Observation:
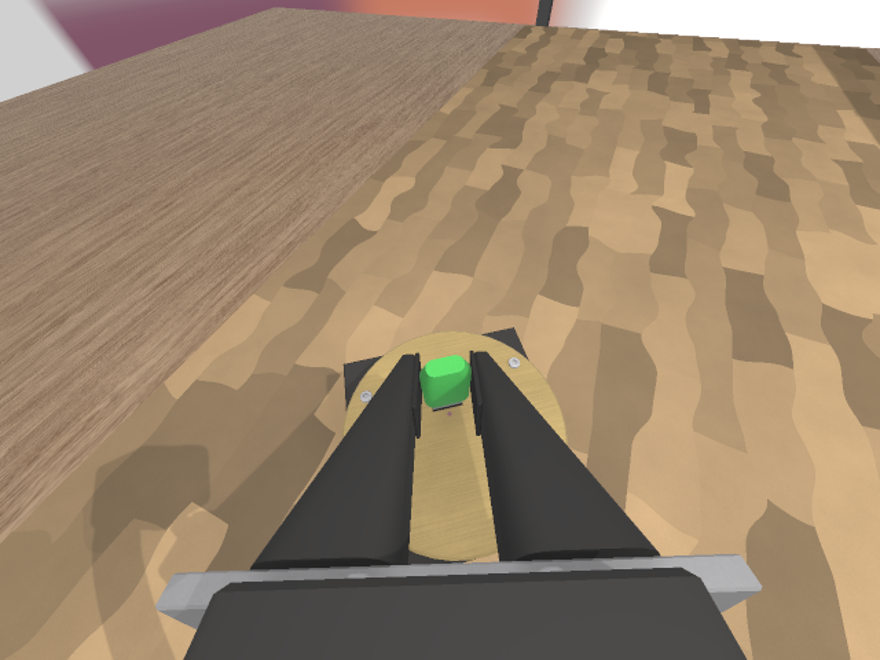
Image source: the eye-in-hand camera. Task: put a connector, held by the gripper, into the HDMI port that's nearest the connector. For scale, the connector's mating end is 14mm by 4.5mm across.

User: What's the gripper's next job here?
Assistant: It's lined up and straight, so guide it straight in.

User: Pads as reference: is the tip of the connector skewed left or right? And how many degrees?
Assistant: 0°
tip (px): [446, 402]
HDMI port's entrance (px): [446, 403]
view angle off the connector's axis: 21°
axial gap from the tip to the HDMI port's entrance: 2 mm
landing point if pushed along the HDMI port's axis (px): [446, 403]
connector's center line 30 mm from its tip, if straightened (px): [445, 373]
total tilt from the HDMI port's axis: 0°
